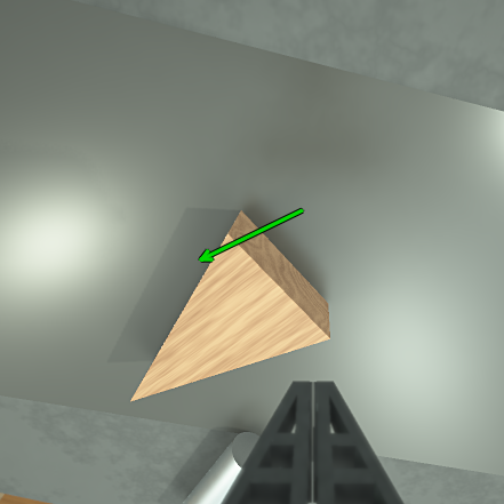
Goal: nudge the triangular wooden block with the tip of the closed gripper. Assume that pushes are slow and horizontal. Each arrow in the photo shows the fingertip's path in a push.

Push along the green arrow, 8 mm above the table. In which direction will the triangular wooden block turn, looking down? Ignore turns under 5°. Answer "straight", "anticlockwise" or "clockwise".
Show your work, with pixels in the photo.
The push goes from (301, 210) to (201, 259).
In the photo, it goes mostly left.
The center of mass is at (233, 312). Projected to the push's height, it's at (236, 303).
The push's line passes above the center of mass.
Pushing left, above the center of mass, turns it counterclockwise.
Answer: anticlockwise
